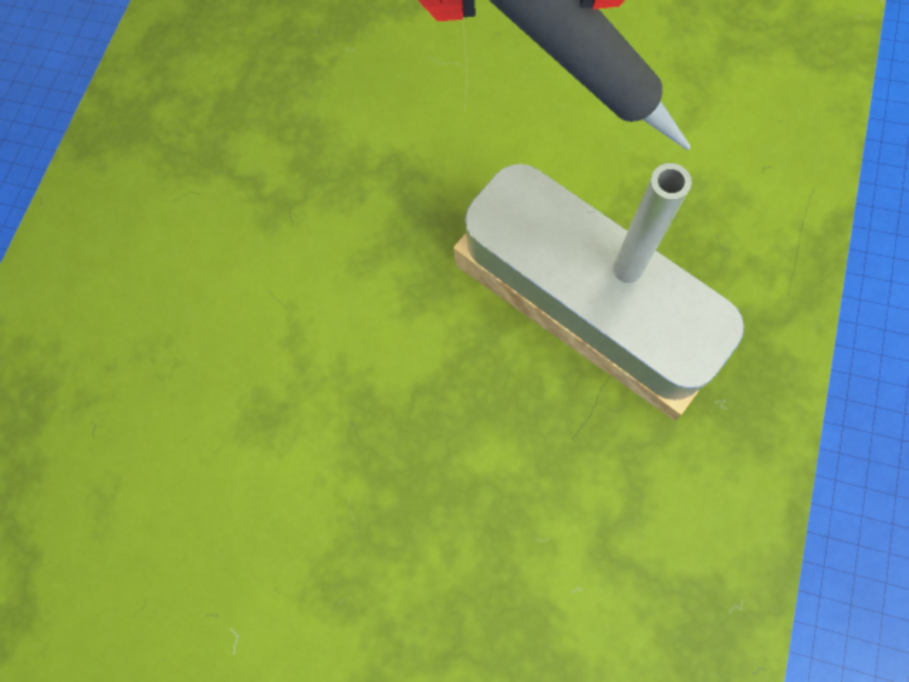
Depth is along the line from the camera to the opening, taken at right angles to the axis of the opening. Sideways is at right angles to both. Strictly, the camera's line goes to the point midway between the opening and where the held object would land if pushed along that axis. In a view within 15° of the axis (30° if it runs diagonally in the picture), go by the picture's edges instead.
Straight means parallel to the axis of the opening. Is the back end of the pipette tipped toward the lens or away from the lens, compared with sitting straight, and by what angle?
Toward the lens, 23°
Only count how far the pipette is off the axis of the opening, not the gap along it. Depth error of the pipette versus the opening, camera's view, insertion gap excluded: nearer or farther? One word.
farther
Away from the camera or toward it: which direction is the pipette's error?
Away from the camera.
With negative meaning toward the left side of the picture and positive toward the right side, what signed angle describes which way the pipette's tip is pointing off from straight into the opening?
+24°
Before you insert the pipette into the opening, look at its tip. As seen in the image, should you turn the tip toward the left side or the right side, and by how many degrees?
The left side, 24 degrees
